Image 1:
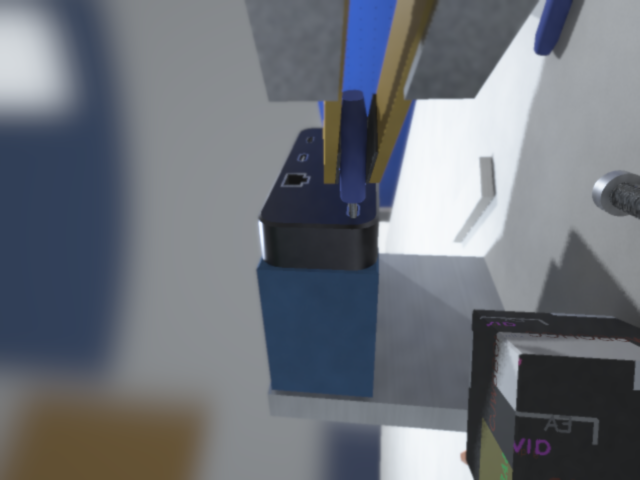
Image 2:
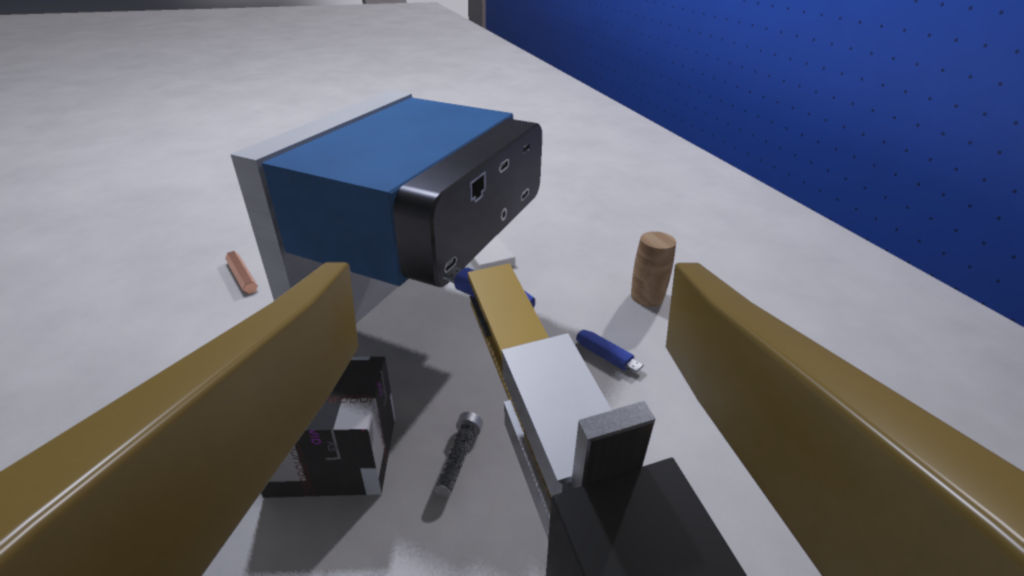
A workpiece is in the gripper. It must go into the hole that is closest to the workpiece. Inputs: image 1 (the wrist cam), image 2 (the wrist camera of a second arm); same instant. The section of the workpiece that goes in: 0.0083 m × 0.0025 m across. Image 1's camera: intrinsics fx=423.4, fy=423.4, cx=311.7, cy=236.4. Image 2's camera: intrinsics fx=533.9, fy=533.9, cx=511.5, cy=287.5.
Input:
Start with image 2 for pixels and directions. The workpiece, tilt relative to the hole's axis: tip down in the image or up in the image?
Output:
up
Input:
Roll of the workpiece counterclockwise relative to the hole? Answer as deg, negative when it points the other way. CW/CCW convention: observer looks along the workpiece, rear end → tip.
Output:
6
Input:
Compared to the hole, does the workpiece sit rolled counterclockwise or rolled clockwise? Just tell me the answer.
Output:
counterclockwise
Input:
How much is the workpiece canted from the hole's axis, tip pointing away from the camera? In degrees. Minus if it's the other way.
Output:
8
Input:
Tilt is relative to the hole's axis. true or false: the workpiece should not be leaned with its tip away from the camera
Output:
true
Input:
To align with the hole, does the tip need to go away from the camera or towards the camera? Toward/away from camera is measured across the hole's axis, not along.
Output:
away
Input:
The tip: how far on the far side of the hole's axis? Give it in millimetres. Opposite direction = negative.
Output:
-5
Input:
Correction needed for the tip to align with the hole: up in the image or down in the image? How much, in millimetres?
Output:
4 mm up
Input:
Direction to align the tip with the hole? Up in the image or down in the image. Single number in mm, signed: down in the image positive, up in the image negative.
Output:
-4
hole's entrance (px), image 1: (353, 210)
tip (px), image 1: (352, 211)
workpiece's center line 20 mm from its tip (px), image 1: (352, 161)
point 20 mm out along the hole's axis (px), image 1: (353, 158)
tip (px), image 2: (448, 272)
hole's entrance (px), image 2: (450, 264)
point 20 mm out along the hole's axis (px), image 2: (491, 275)
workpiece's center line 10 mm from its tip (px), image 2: (466, 280)
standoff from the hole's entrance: 3 mm
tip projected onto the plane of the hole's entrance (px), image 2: (443, 271)
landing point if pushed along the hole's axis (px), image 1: (352, 218)
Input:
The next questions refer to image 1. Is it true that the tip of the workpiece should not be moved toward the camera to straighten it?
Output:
No
